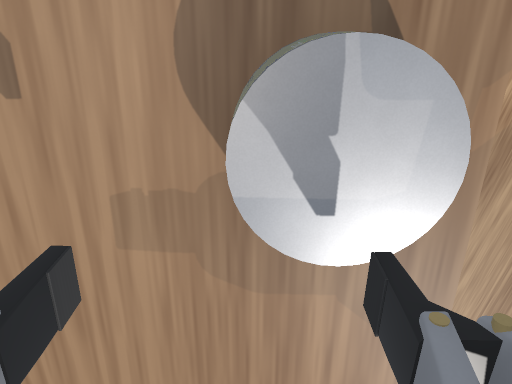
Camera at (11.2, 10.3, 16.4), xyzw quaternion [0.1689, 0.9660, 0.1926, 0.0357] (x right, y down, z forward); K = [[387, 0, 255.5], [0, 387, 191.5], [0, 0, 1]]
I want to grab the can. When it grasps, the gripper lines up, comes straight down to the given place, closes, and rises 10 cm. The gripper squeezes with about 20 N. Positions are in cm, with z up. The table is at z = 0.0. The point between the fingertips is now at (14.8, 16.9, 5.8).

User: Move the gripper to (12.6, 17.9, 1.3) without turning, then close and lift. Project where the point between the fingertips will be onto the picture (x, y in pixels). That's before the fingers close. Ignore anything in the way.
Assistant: (286, 219)

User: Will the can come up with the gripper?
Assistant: No.
